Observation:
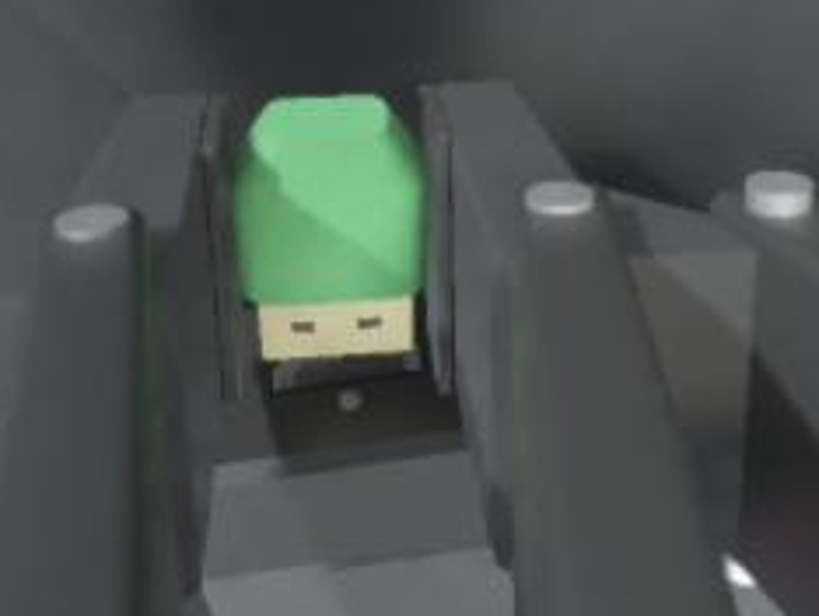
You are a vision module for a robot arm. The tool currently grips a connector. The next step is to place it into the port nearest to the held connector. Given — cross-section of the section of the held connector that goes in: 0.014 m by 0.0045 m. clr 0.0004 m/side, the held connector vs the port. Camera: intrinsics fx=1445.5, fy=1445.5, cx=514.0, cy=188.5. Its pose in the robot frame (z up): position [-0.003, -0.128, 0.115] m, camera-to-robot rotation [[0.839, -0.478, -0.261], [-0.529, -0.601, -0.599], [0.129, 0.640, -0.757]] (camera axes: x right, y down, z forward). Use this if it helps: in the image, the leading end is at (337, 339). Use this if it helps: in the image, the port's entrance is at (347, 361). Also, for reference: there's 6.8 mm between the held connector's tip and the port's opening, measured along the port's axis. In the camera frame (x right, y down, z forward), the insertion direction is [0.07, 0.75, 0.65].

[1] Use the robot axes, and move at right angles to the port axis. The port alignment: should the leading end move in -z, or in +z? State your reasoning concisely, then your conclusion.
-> Move right ≈ 0.5 mm, along [0.88, -0.46, -0.12]
Move away from the camera ≈ 3.4 mm, along [-0.10, 0.06, -0.99]
z: 0.5 × -0.12 + 3.4 × -0.99 = -3.4 mm
=> -z
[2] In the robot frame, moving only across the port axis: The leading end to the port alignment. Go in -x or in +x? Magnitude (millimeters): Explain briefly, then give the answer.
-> Move right ≈ 0.5 mm, along [0.88, -0.46, -0.12]
Move away from the camera ≈ 3.4 mm, along [-0.10, 0.06, -0.99]
x: 0.5 × 0.88 + 3.4 × -0.1 = 0.1 mm
=> +x, 0.1 mm
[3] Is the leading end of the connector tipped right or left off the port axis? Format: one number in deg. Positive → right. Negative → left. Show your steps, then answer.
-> Leading end at (337, 339)
20 mm back along its center line: (329, 180)
If it were straight, that would be at (302, 182)
The difference has a component of 26.9 px right
At about 11.49 px/mm, that's 26.9 / 11.49 = 2.3 mm
Its tail end leans asin(2.3 / 20) = 7° that way, so its leading end points left
=> -7
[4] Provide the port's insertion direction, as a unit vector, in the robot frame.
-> [-0.47, -0.88, 0.00]
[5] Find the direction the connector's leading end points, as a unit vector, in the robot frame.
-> [-0.57, -0.82, 0.00]
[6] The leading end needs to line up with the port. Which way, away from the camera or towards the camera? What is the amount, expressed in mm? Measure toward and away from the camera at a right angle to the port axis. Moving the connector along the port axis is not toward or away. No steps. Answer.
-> Away, 3.4 mm
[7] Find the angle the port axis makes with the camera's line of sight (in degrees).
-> 44 deg
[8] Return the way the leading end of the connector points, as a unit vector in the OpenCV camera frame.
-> [-0.04, 0.76, 0.64]
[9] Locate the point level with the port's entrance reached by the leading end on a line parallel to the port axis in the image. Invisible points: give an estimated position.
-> (347, 386)
